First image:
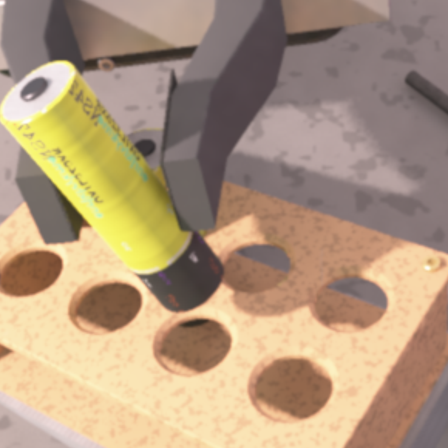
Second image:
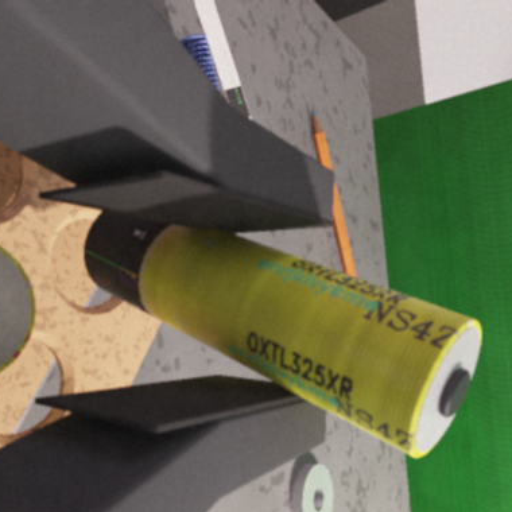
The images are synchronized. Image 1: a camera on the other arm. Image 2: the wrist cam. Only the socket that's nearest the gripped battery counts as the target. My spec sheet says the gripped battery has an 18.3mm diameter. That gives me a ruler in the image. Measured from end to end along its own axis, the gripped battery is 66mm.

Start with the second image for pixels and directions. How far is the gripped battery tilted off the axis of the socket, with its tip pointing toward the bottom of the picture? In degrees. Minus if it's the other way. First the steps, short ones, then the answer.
Tip at [125, 247]
50 mm back along its center line: [346, 345]
If it were straight, that would be at [368, 233]
The difference has a component of 110.3 px toward the bottom of the picture
At about 7.34 px/mm, that's 110.3 / 7.34 = 15.0 mm
Its tail end leans asin(15.0 / 50) = 17° that way, so its tip points toward the top of the picture
=> -17
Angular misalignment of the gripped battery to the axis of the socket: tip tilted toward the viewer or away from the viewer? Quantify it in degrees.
Away, 3°
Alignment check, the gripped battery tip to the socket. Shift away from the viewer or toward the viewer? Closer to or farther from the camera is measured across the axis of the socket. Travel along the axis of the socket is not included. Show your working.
The second image: tip at [125, 247], socket at [95, 263]
The first image: tip at [192, 283], socket at [194, 340]
Let g be the gap along the axis, d the offset away from the second image's camera, and s the offset downward in the second image
s ≈ -2.9 mm
In the second image it looks 5.7 mm out along the axis: 0.59 g + 0.81 d + 0.02 s = 5.7
In the first image it looks 13.4 mm out along the axis: 0.63 g - 0.77 d + 0.13 s = 13.4
Solving: g = 16.2 mm, d = -4.7 mm
=> Away
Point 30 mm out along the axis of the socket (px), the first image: [169, 262]
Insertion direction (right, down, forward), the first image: [0.17, 0.68, 0.72]
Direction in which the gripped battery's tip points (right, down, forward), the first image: [0.46, 0.62, 0.63]
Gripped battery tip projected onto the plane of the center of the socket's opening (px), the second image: [74, 250]
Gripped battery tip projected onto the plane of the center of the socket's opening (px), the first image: [204, 324]
